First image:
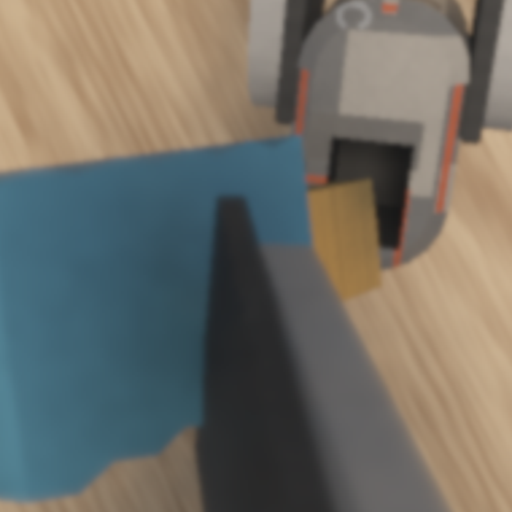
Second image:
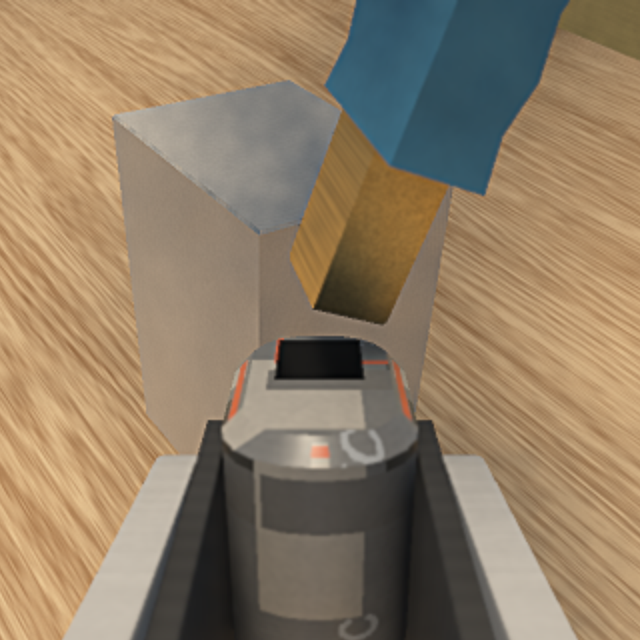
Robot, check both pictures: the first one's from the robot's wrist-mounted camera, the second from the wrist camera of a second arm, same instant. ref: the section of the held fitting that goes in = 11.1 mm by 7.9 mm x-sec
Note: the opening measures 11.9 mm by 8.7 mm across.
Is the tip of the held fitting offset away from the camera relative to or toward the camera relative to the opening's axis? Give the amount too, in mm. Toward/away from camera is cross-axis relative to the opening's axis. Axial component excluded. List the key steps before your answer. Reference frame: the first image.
The first image: tip at (342, 234), opening at (365, 194)
The second image: tip at (334, 291), opening at (319, 358)
Let g be the gap along the axis, d the offset away from the first image's camera, and s the offset to the right in the first image
s ≈ -1.2 mm
In the first image it looks 4.7 mm out along the axis: 0.29 g + 0.96 d + 0.01 s = 4.7
In the second image it looks 6.7 mm out along the axis: 0.94 g + 0.33 d + 0.05 s = 6.7
Solving: g = 6.1 mm, d = 3.1 mm
Answer: Away, 3.1 mm

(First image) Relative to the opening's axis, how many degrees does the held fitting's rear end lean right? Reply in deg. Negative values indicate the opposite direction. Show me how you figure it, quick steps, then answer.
Tip at (342, 234)
50 mm back along its center line: (42, 323)
If it were straight, that would be at (272, 471)
The difference has a component of 264.9 px left
At about 14.58 px/mm, that's 264.9 / 14.58 = 18.2 mm
Its rear end leans asin(18.2 / 50) = 21° that way, so its tip points right
Answer: -21

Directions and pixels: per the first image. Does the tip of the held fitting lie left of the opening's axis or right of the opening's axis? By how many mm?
Left, 1.2 mm

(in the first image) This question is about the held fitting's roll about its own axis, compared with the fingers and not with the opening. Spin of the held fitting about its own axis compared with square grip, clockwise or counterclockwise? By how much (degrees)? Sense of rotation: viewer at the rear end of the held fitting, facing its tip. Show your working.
Across its tip, its midline runs from (337, 184) to (348, 284)
Square in the fingers, that would run from (346, 184) to (339, 283)
So it's rolled about 11° counterclockwise
Answer: Counterclockwise, 11°

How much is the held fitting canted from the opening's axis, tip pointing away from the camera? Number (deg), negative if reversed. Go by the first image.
5

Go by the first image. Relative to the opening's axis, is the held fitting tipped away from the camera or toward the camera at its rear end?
Toward

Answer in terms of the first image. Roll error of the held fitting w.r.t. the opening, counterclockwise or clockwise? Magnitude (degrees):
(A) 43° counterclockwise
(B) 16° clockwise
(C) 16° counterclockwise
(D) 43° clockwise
C

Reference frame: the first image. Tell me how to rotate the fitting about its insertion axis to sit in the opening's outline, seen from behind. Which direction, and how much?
Clockwise, 16 degrees
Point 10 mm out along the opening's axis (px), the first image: (358, 222)
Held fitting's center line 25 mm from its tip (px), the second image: (439, 35)
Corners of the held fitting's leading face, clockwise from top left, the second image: (290, 260), (354, 276), (382, 325), (313, 309)
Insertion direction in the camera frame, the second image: [0.00, 0.89, 0.46]
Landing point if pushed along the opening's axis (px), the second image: (334, 349)
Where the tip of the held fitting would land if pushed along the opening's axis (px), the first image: (348, 217)
